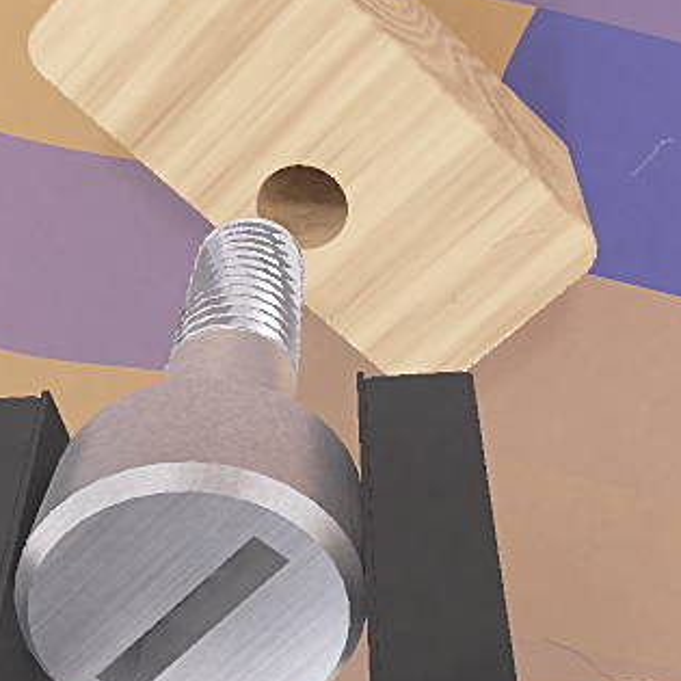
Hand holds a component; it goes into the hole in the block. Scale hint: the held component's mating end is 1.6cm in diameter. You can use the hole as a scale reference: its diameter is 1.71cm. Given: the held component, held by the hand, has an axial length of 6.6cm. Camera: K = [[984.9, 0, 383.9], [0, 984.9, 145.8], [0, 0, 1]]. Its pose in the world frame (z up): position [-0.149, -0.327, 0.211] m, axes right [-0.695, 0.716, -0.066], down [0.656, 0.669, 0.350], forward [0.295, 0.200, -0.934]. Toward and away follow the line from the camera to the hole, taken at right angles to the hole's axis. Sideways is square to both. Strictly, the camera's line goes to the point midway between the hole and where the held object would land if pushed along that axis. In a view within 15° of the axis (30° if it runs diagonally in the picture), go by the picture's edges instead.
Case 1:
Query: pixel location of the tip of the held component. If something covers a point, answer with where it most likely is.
[251, 262]
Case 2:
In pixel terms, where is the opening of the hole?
[302, 207]
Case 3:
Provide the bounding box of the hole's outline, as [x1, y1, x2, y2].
[256, 165, 347, 249]
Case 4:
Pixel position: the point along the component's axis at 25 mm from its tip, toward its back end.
[235, 356]
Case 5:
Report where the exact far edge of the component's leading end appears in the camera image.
[236, 303]
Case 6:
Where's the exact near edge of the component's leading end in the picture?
[267, 220]
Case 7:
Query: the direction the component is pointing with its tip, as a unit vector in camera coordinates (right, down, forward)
[-0.05, -0.35, 0.93]
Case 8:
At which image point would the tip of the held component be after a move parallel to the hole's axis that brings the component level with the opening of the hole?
[289, 171]
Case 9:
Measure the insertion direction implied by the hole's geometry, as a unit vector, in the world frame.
[0.00, 0.00, -1.00]
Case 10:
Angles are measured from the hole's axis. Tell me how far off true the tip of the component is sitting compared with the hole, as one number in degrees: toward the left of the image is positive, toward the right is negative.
6°
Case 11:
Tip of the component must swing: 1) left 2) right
2
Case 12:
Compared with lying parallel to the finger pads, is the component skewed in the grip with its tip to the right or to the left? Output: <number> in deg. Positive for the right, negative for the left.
0
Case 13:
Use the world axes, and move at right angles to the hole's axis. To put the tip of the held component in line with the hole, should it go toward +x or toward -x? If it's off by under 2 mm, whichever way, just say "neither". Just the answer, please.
+x
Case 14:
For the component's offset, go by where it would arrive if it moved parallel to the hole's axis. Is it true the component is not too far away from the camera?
Yes
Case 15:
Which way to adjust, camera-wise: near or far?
Far.
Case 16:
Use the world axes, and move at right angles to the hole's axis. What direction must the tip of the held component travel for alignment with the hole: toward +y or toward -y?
+y
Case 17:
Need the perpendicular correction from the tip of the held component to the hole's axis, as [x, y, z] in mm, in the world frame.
[3.6, 6.5, 0.0]
